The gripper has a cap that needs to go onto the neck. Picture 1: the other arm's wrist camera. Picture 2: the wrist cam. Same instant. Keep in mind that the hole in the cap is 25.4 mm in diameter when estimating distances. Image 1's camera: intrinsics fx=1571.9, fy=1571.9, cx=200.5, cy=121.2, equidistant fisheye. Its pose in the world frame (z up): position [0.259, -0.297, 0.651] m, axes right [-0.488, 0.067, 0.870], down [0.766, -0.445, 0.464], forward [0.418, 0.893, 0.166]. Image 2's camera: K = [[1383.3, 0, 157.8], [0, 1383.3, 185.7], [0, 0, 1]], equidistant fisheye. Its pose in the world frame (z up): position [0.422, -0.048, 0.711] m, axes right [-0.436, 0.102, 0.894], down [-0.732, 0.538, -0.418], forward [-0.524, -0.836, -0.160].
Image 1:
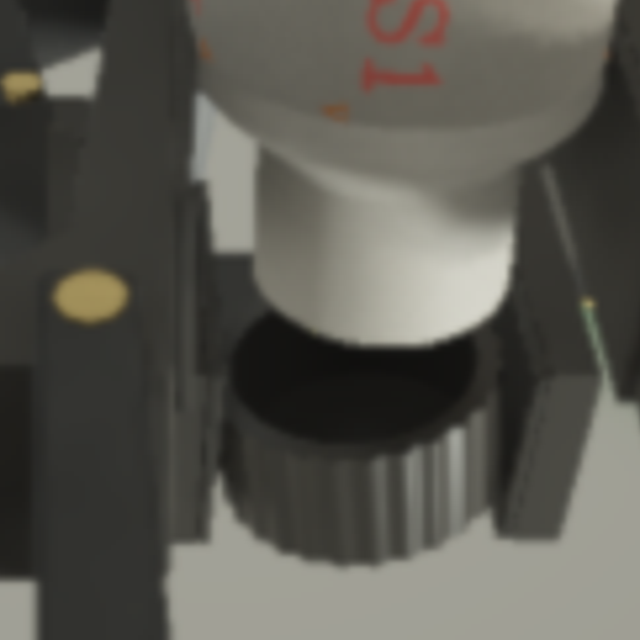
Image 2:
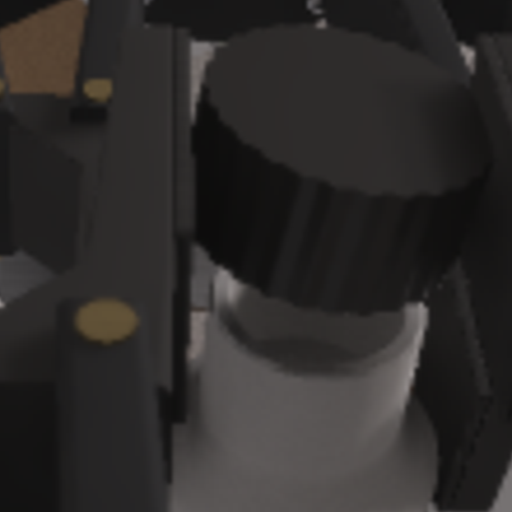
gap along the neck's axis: 12.3 mm
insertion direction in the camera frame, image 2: [-0.06, 0.80, 0.60]
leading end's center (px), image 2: (317, 218)

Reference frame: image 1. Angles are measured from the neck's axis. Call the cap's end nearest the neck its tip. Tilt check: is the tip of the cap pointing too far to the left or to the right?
left

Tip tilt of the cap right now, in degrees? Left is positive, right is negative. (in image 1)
+7°
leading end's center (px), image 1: (353, 359)

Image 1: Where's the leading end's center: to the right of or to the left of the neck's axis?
left
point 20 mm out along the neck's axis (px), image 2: (343, 155)
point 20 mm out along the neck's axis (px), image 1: (366, 422)
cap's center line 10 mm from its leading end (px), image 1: (358, 432)
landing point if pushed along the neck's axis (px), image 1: (360, 262)
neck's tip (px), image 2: (318, 300)
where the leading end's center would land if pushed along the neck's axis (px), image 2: (303, 305)
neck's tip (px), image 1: (380, 267)
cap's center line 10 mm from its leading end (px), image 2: (341, 142)
